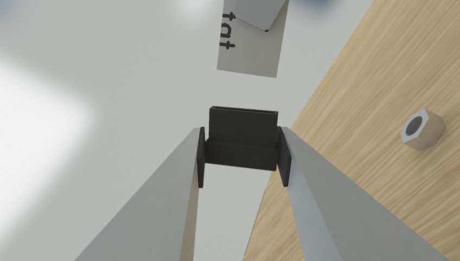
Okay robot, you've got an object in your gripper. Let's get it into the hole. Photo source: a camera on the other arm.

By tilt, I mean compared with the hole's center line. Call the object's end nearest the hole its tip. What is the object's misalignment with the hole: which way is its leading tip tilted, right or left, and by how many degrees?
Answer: Left, 4 degrees

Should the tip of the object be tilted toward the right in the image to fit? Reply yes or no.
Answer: yes
